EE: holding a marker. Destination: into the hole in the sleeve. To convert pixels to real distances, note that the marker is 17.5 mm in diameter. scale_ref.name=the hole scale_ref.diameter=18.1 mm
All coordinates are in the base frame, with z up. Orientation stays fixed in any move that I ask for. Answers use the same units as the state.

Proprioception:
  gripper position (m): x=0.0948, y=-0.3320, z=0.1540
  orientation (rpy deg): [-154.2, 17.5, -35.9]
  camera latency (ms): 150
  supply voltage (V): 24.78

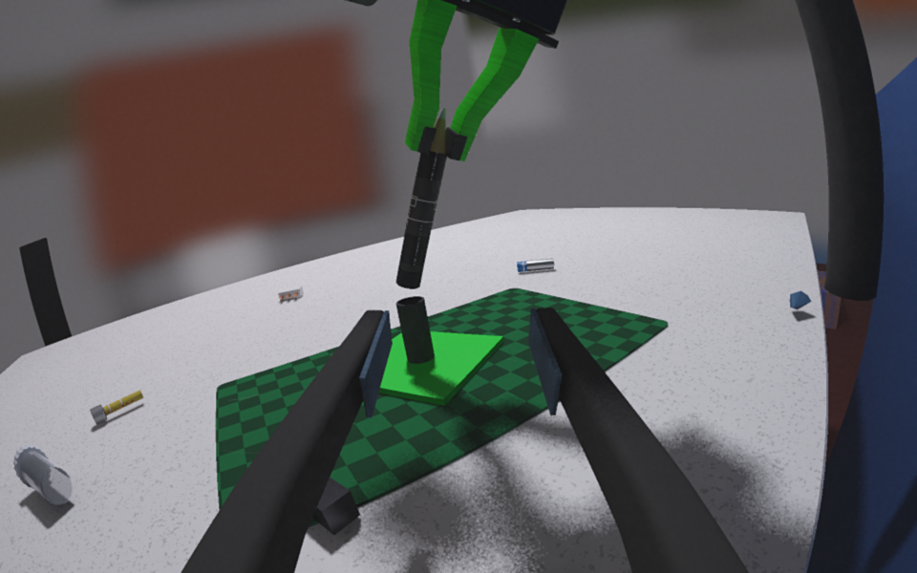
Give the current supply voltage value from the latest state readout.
24.78 V
